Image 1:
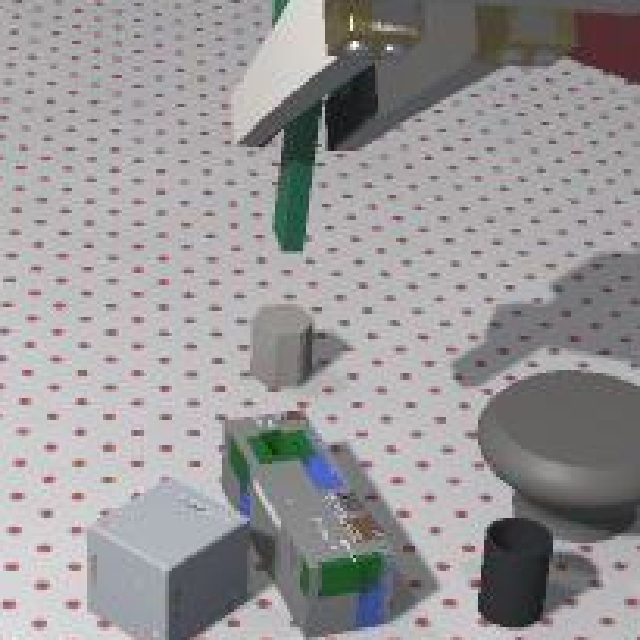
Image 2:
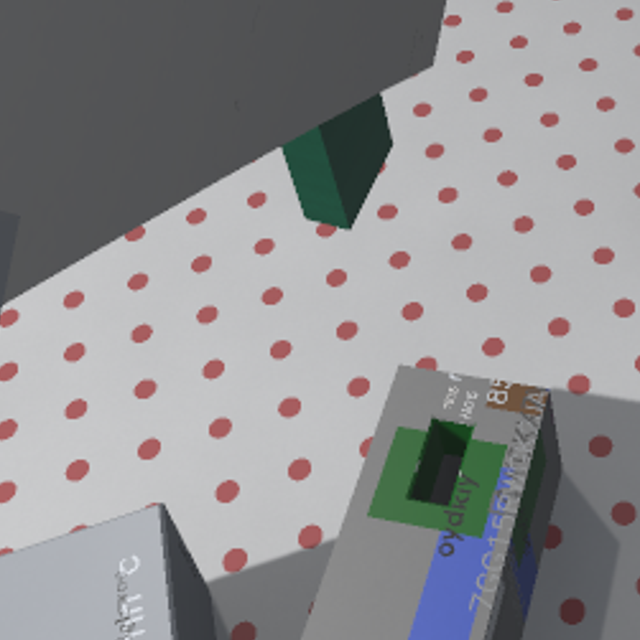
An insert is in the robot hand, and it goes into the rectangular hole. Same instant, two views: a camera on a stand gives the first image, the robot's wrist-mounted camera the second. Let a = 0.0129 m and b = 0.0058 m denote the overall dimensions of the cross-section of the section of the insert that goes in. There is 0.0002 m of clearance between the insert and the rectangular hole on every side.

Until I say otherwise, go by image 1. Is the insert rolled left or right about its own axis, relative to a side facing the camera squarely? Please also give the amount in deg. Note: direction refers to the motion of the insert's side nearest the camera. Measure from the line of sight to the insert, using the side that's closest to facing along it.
Unclear from this view: probably between 3° right and 34° right. A closer look or another angle would help.
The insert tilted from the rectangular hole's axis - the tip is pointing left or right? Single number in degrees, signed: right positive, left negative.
-4
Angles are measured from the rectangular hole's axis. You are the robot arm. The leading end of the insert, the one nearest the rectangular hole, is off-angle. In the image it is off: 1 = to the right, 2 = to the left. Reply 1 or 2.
2
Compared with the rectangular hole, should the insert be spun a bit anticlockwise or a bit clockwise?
anticlockwise
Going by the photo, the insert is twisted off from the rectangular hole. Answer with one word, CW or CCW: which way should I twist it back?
CCW
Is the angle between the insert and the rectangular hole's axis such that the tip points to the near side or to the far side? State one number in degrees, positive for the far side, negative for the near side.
3
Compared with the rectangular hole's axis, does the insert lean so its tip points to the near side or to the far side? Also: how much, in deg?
3° to the far side
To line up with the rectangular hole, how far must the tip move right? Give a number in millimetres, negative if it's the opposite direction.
-0.3
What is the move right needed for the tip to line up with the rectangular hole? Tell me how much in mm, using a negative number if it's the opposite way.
-0.3
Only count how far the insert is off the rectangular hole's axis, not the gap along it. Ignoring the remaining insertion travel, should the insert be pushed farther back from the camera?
Yes.
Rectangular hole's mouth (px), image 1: [276, 441]
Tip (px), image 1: [287, 240]
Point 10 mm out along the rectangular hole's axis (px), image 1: [277, 412]
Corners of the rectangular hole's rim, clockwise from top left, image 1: [259, 431], [279, 428], [293, 452], [273, 455]
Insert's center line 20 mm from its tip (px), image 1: [295, 176]
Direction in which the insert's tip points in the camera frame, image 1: [-0.15, 0.80, 0.58]
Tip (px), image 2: [350, 180]
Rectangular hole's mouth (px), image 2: [441, 459]
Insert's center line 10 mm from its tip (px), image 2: [335, 129]
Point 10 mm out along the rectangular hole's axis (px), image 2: [431, 423]
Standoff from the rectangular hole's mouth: 67.7 mm
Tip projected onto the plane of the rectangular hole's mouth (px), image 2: [432, 474]
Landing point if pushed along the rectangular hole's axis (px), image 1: [277, 446]
